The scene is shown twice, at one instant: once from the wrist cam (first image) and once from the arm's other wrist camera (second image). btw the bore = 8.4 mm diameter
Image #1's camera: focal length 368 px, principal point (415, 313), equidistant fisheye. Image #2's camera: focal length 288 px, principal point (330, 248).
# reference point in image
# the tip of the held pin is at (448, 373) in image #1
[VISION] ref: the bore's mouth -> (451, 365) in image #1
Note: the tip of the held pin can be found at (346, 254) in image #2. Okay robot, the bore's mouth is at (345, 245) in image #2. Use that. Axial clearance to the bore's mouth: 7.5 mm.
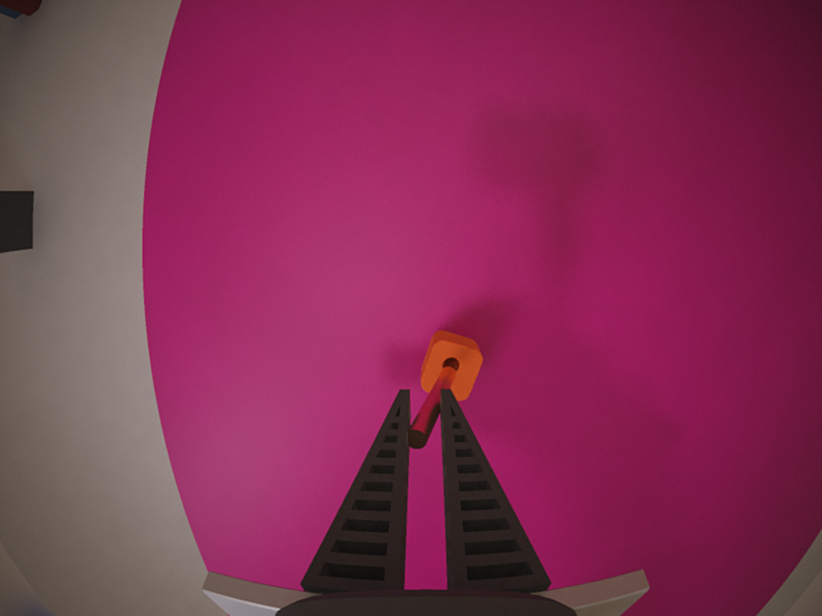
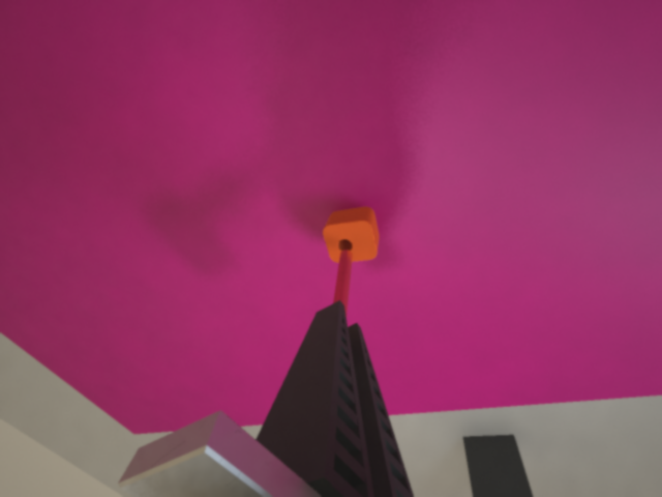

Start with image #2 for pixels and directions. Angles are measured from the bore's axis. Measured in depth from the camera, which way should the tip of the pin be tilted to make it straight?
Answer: Away from the camera
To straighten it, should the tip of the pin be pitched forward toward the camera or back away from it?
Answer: The tip should be pitched back away from the camera.
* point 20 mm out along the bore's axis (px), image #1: (454, 381)
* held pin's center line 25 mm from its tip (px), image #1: (439, 393)
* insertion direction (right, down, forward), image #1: [0.02, -0.21, 0.98]
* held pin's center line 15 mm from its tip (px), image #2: (343, 275)
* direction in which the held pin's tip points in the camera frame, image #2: [0.12, -0.69, 0.71]
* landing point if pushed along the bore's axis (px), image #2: (348, 247)
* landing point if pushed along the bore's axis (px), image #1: (447, 368)
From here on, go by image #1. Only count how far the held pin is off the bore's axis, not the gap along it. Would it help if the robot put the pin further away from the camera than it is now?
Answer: No
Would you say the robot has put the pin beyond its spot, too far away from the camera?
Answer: Yes
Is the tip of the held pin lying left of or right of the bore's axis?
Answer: left
